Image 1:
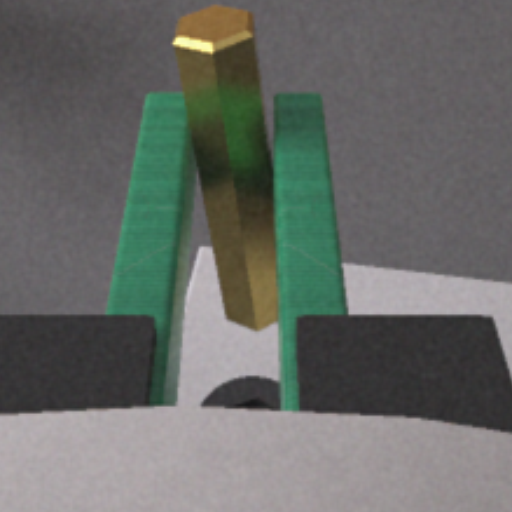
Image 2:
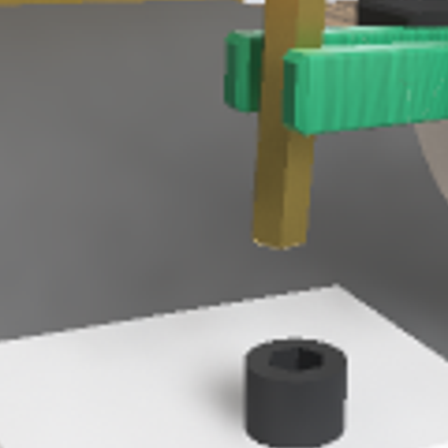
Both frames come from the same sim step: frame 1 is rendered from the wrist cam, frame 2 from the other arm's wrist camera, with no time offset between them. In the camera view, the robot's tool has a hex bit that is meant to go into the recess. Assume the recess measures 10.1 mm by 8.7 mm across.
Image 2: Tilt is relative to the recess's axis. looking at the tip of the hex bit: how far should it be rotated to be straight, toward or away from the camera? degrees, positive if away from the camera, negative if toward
-6°
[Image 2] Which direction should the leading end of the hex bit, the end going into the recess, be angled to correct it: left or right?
right
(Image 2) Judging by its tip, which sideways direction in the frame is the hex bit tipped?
Left
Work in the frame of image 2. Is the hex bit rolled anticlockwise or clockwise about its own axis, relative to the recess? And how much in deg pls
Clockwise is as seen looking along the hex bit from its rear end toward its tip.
anticlockwise, 9°
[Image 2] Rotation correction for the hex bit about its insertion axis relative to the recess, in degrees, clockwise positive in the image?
+9
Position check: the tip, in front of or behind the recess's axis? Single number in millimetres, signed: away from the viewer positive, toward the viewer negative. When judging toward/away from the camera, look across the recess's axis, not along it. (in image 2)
-1.5
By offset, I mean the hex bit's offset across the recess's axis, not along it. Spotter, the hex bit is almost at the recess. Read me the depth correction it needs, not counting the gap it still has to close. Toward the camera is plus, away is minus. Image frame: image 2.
-1.5 mm
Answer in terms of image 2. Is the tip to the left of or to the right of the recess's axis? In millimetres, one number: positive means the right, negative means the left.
-3.3
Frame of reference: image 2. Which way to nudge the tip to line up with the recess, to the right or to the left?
right
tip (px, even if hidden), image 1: [258, 305]
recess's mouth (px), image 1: [252, 428]
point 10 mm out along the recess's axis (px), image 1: [252, 385]
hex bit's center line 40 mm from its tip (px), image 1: [217, 49]
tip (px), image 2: [277, 238]
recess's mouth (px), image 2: [296, 359]
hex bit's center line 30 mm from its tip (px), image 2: [291, 52]
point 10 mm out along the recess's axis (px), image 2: [297, 303]
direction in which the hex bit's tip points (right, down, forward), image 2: [-0.13, 0.88, 0.46]
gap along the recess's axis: 21.8 mm
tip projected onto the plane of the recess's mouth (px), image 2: [276, 363]
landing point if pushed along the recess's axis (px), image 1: [256, 405]
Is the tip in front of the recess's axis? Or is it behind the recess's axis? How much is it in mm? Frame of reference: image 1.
behind, 3.6 mm
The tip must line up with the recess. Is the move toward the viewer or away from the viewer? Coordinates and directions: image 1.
toward
